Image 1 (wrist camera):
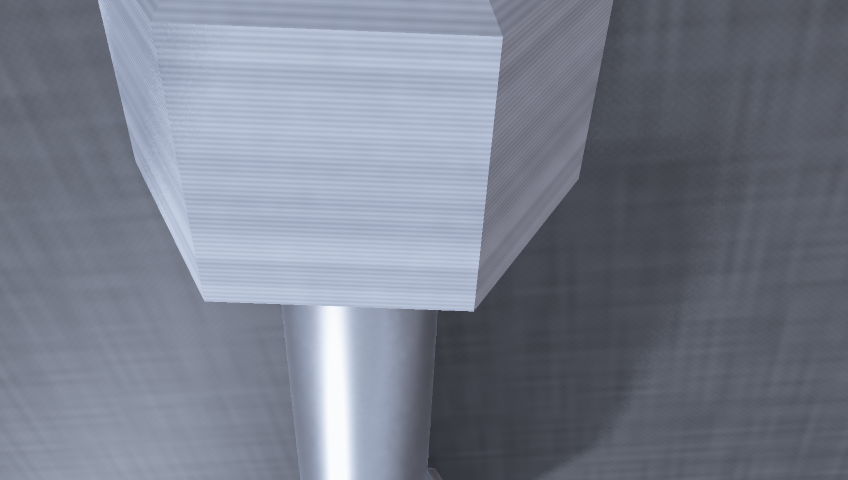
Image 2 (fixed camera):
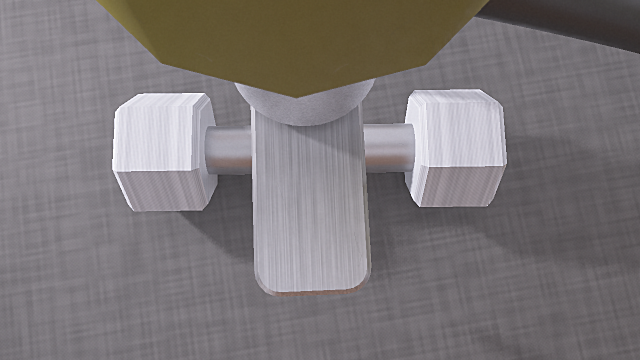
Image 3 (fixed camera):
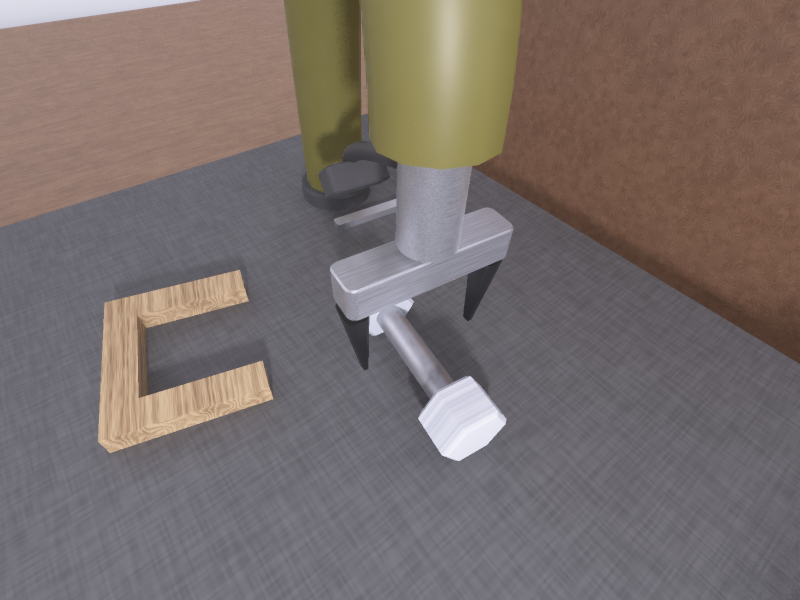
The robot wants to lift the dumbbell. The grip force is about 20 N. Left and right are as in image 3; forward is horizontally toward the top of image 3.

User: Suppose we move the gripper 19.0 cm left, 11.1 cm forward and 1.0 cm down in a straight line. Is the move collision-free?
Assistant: No
